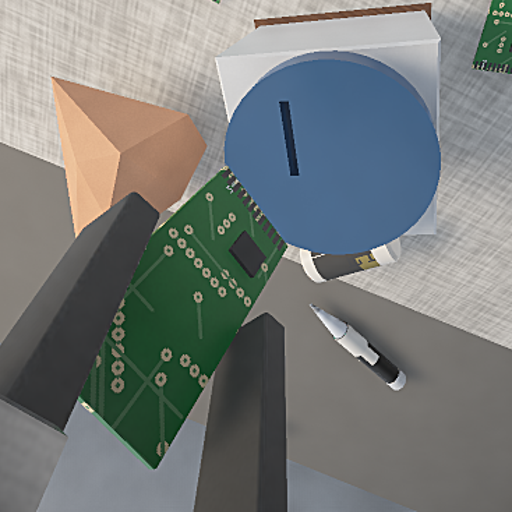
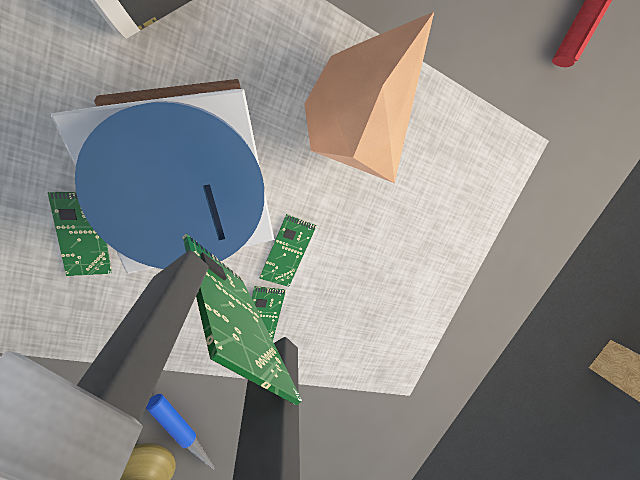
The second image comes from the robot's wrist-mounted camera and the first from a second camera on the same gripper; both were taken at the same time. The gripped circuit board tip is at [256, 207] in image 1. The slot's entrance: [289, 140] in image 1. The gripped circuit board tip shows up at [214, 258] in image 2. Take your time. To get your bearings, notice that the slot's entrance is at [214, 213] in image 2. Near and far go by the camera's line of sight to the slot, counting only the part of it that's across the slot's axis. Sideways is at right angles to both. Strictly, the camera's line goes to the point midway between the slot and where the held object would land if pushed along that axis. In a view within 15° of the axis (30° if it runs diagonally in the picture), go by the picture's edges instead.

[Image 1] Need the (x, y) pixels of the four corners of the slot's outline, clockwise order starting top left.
[279, 101], [288, 100], [299, 175], [290, 176]
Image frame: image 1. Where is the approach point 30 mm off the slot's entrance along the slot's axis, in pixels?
[268, 184]
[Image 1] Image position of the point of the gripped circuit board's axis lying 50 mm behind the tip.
[117, 383]
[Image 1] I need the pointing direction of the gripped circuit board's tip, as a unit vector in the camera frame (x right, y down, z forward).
[0.30, -0.46, 0.83]
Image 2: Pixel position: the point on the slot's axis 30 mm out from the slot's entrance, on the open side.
[214, 241]
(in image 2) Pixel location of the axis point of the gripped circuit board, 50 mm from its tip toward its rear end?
[255, 365]
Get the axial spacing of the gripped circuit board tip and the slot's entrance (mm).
42 mm
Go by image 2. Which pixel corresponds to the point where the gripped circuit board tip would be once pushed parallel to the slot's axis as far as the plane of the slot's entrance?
[214, 214]
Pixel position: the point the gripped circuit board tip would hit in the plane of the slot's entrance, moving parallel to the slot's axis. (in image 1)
[289, 138]
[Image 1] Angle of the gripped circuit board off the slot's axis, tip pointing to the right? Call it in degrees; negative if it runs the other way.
9
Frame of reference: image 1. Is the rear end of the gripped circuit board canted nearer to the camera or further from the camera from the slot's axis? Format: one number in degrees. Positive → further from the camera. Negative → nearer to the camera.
4
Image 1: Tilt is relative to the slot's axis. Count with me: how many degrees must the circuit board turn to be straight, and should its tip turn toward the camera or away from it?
4 degrees, away from the camera.
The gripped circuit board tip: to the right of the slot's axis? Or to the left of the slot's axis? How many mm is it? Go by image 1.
0 mm
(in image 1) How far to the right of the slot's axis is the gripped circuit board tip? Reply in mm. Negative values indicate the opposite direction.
0
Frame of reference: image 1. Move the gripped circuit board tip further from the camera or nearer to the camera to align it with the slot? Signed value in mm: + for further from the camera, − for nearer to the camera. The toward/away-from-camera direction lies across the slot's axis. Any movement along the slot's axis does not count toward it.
0
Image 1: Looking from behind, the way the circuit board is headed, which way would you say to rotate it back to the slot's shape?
Clockwise.
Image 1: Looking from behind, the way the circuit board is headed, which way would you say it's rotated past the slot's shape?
Counterclockwise.
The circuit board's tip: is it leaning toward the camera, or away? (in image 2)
away
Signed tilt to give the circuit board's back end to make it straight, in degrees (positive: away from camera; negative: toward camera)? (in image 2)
+2°
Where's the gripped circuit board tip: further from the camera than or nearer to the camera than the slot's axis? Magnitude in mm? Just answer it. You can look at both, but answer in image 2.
0 mm
